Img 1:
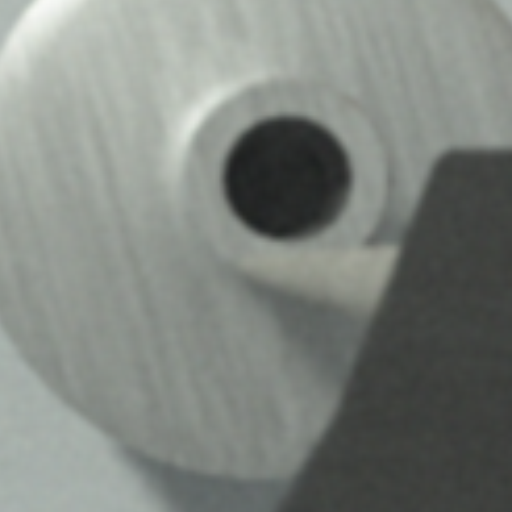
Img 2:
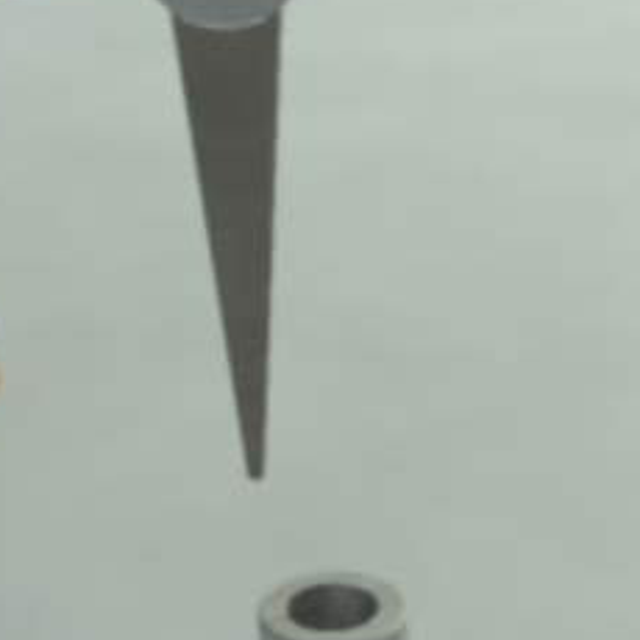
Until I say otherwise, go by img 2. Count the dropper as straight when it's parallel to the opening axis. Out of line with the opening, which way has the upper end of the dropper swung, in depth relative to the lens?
Toward the lens
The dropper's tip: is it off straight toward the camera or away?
Away, by 19°.
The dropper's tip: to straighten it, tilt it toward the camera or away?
Toward, by 19°.
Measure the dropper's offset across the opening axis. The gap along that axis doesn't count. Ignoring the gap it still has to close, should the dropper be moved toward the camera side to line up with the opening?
Yes
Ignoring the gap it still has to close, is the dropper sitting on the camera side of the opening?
No
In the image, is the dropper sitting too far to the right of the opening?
No
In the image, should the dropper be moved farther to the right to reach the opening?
Yes
